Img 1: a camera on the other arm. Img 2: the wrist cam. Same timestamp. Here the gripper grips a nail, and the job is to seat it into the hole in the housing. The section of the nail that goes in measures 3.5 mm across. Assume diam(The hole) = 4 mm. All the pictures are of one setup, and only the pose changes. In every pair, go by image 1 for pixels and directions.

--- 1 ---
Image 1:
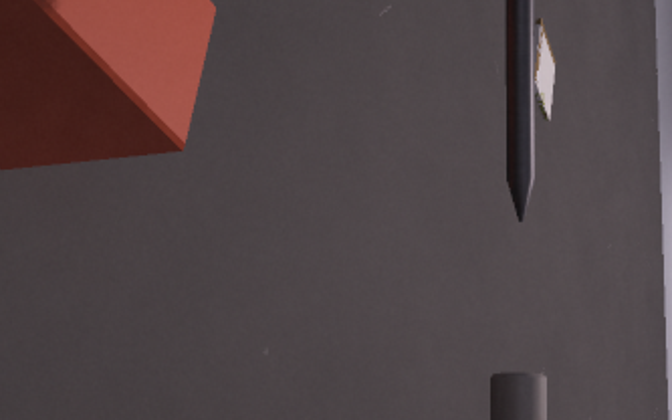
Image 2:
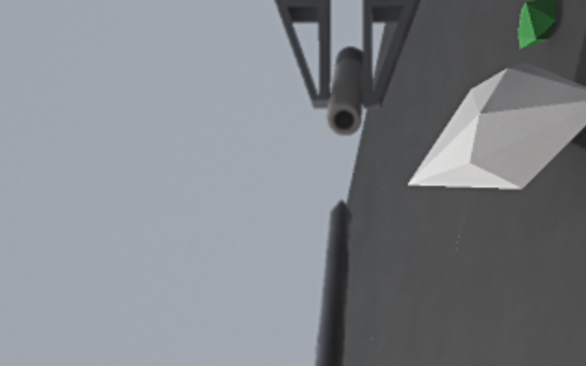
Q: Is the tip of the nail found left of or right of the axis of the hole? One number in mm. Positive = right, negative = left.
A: 0

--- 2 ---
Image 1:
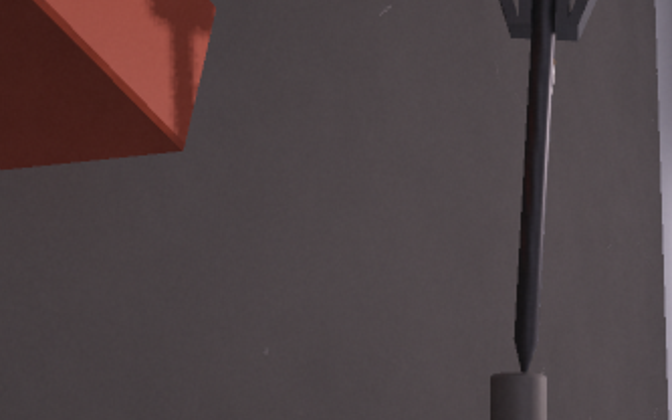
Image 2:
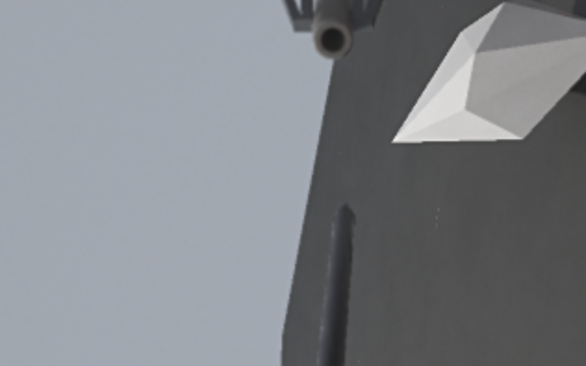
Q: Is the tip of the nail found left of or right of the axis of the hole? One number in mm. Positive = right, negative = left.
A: 1

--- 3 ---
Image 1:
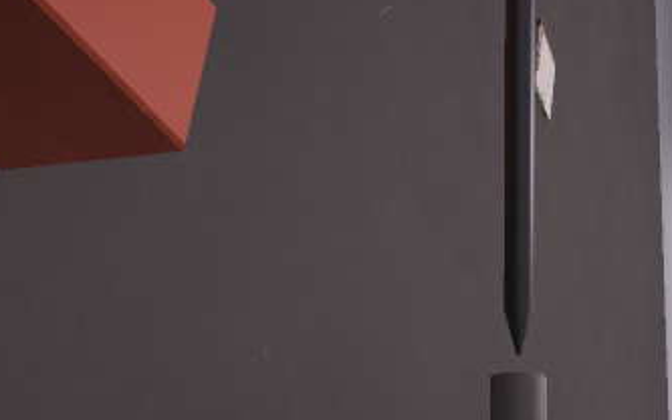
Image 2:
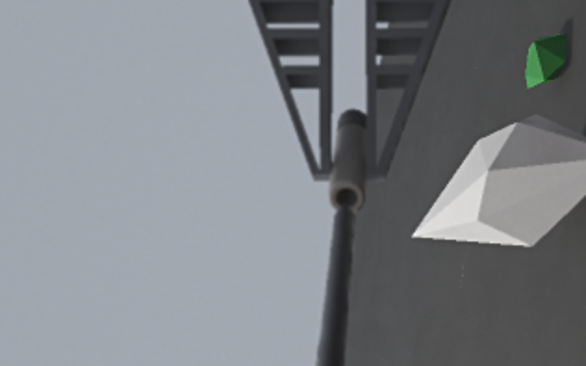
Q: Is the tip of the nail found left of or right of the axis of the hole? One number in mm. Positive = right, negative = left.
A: 0
